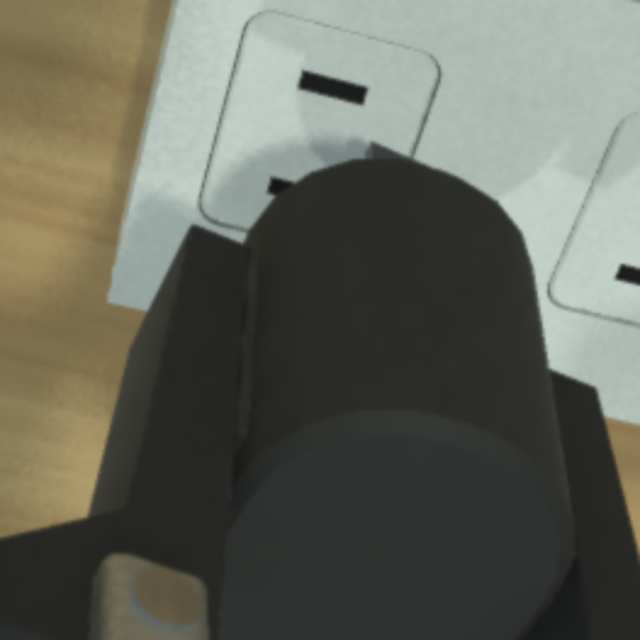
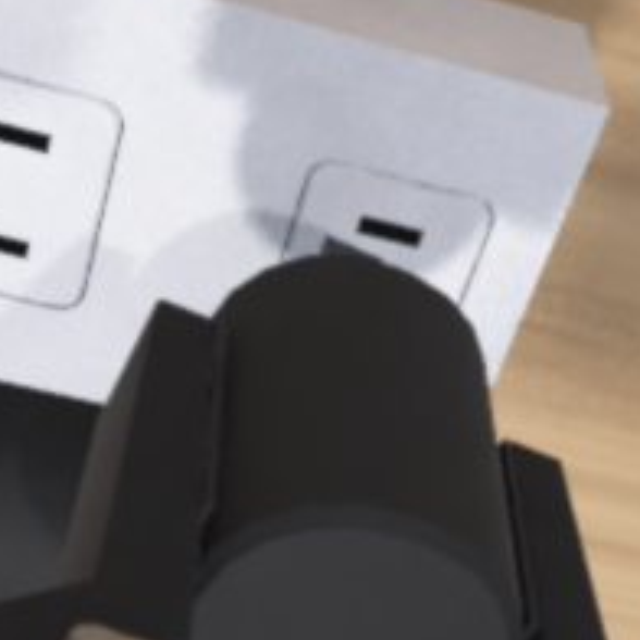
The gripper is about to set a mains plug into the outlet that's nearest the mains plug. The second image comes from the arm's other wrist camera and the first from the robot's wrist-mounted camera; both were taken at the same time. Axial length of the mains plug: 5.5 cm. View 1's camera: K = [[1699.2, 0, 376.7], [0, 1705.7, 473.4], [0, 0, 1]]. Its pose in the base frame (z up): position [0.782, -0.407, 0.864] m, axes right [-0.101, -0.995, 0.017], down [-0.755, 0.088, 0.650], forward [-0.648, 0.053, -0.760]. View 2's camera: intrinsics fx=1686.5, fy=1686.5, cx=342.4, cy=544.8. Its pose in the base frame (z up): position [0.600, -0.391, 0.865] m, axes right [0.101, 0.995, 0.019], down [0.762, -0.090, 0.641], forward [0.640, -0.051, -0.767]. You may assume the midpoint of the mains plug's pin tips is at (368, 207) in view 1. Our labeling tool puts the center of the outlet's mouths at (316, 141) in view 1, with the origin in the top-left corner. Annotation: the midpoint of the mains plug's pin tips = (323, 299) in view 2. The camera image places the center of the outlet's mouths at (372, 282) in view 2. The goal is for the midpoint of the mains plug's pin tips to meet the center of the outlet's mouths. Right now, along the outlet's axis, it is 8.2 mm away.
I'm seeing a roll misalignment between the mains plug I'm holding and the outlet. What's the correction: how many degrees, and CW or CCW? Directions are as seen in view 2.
10° CCW
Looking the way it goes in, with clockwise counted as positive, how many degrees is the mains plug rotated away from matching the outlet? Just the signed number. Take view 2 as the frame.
+10
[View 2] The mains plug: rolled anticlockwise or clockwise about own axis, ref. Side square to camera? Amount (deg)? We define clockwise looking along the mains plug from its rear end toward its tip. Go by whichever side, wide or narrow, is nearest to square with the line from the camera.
clockwise, 27°
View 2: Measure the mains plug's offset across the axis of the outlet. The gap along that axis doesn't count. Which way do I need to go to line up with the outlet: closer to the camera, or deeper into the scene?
Deeper into the scene.
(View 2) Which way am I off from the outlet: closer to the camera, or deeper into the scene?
Closer to the camera.
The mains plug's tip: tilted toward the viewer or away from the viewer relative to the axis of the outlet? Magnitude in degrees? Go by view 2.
0°
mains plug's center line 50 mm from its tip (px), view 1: (377, 543)
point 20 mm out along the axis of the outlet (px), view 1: (314, 247)
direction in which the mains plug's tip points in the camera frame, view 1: [-0.02, -0.65, 0.76]
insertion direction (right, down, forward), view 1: [-0.02, -0.65, 0.76]
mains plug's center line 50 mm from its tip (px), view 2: (329, 633)
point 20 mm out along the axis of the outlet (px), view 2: (378, 388)
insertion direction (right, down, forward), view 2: [-0.02, -0.64, 0.77]
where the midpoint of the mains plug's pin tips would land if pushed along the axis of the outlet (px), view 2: (323, 258)
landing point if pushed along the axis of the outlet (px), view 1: (367, 165)
